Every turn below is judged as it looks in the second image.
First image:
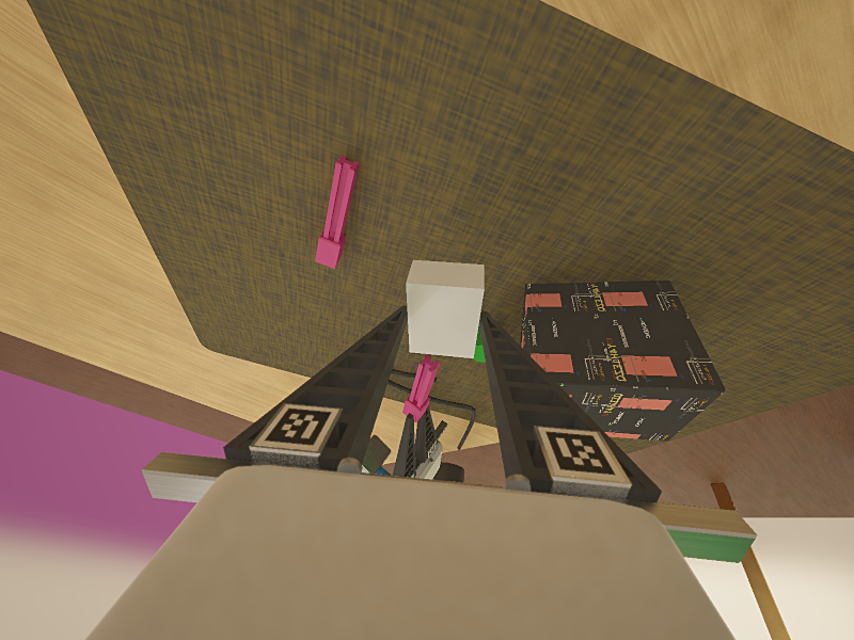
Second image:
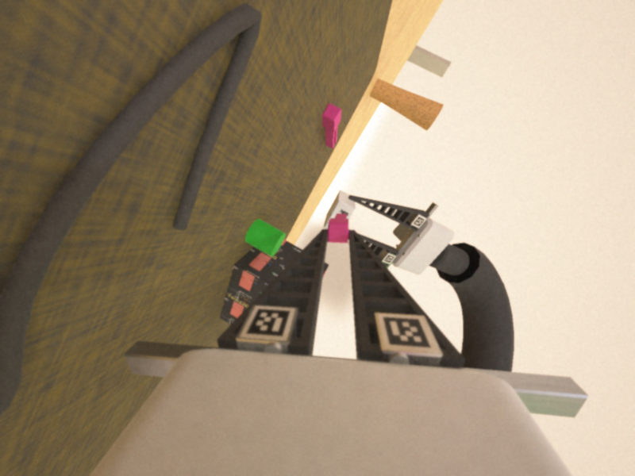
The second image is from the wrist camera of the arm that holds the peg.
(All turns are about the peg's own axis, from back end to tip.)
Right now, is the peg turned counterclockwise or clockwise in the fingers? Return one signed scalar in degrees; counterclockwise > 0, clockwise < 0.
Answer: 0
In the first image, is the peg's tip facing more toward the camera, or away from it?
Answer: toward
